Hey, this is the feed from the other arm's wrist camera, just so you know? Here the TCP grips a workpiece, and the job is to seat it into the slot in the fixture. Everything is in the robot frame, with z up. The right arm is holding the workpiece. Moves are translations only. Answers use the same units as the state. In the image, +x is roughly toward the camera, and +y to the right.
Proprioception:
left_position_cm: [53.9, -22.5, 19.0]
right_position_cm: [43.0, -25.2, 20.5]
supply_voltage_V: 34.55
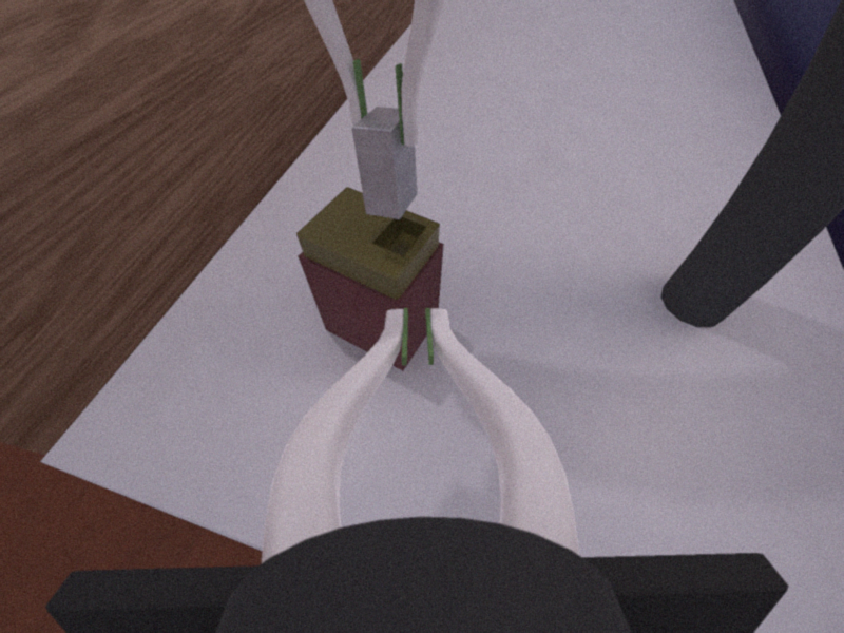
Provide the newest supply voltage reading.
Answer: 34.55 V
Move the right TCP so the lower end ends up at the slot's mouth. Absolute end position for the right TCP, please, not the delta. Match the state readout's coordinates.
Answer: [42.4, -24.9, 17.4]
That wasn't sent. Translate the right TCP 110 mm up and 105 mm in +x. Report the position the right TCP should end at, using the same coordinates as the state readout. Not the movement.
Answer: [53.5, -25.2, 31.5]
